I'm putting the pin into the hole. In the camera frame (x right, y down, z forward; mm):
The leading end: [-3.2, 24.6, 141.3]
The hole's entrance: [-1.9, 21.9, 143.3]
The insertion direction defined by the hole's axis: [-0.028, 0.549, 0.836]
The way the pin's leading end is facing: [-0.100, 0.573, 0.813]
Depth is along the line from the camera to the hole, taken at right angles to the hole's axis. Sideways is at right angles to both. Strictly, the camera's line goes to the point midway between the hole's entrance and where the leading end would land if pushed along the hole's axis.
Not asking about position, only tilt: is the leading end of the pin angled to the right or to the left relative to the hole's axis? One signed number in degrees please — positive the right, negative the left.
-4

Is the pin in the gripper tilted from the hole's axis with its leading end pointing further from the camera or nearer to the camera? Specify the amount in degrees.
2° nearer

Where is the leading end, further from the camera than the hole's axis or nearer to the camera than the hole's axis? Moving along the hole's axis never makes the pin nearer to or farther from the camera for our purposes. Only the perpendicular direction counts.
nearer

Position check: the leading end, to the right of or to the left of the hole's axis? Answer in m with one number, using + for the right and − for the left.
-0.0013
